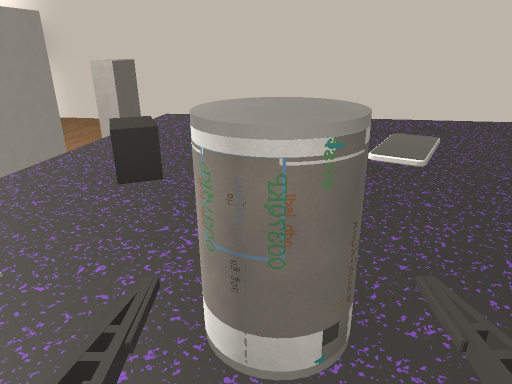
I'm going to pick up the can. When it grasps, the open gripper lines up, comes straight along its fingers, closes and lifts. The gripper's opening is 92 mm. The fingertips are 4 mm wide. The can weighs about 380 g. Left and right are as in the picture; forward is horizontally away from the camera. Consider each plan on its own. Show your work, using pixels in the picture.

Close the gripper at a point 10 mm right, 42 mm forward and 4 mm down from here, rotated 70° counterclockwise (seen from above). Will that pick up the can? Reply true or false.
Open fingertips: (272, 292) and (320, 200)
Their height above the table: 51 mm
Way in: clear.
The fingers overlap it by 26 mm from their tips.
Width at the pads: 69 mm
Once gripped, the pads press on it about 20° from head-on.
Weight: about 380 g
Center of mass: (278, 226)
The pads can hold that.
Answer: true

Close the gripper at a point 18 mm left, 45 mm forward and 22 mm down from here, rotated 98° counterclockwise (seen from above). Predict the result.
Open fingertips: (236, 225) and (255, 332)
Their height above the table: 33 mm
Way in: clear.
The fingers overlap it by 53 mm from their tips.
Width at the pads: 73 mm
Once gripped, the pads press on it head-on.
Weight: about 380 g
Center of mass: (278, 226)
The pads can hold that.
Answer: It's held firmly, and lifts cleanly.

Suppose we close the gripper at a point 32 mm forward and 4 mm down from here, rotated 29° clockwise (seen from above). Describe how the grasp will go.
Open fingertips: (198, 223) and (387, 273)
Their height above the table: 51 mm
Way in: clear.
The fingers overlap it by 27 mm from their tips.
Width at the pads: 70 mm
Once gripped, the pads press on it about 15° from head-on.
Weight: about 380 g
Center of mass: (278, 226)
The pads can hold that.
Answer: It's held firmly, and lifts cleanly.
